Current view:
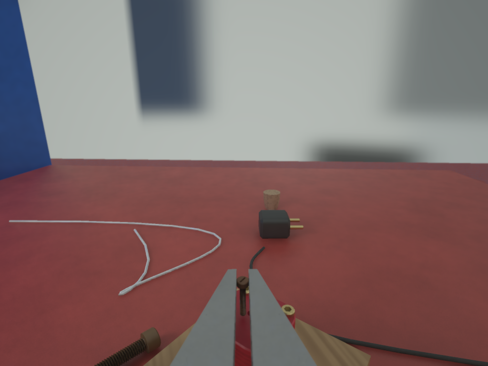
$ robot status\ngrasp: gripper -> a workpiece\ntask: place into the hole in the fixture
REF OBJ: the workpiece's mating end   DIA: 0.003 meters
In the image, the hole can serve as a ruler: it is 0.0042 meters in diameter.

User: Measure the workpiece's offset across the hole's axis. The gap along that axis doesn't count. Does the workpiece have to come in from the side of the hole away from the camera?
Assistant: No
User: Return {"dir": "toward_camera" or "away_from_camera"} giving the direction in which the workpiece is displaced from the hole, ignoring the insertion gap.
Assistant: {"dir": "toward_camera"}
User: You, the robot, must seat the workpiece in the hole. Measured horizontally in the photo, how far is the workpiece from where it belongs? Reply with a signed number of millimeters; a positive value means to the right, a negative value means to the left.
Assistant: -4.2 mm
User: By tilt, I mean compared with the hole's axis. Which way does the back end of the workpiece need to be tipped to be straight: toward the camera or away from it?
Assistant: The back end needs to be tipped away from the camera.
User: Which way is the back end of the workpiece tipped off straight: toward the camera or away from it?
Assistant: The back end is tipped toward the camera.
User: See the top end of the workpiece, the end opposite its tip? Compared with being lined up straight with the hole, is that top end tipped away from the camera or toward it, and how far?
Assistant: Toward the camera, 4.1 degrees.
